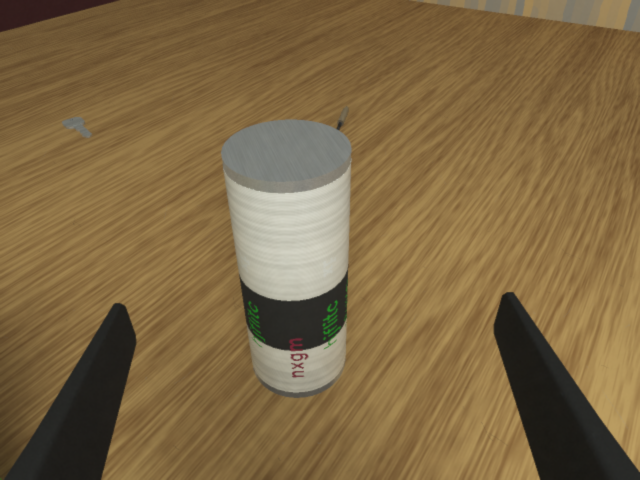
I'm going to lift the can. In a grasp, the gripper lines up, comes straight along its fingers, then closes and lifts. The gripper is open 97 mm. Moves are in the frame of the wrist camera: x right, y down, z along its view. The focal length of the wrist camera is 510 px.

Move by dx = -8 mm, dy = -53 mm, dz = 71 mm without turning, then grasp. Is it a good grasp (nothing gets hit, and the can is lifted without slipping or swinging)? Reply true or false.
true

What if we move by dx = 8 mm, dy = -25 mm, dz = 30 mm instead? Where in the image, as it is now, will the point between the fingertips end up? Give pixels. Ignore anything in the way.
(341, 225)

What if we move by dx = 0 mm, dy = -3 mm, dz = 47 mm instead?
(316, 289)
